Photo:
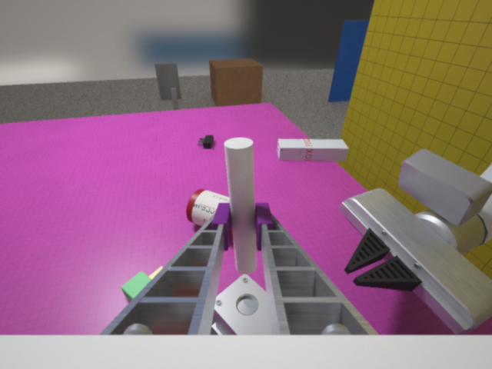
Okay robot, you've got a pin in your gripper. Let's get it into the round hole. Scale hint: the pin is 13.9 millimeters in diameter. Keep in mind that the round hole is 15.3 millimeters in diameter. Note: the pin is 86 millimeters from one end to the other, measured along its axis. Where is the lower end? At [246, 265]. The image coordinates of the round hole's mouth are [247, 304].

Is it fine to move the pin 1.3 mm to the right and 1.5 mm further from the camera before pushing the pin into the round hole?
No. That move goes the wrong way. Tilt the pin's top 3° to the right and 4° nearer to the camera, pivoting on its lower end. Move the pin 1.3 mm to the right and 1.5 mm nearer to the camera. Then slide it straight in.

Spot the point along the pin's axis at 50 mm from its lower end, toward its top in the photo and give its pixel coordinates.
[242, 204]

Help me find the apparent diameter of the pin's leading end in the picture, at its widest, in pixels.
21 px

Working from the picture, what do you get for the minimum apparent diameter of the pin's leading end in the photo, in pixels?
17 px

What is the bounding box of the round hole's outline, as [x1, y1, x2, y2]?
[237, 294, 257, 314]

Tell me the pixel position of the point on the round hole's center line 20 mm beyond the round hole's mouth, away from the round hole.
[247, 289]

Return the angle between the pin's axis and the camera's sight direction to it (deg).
41°

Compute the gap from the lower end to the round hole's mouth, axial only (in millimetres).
44.3 mm

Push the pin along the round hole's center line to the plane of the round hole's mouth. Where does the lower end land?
[245, 302]
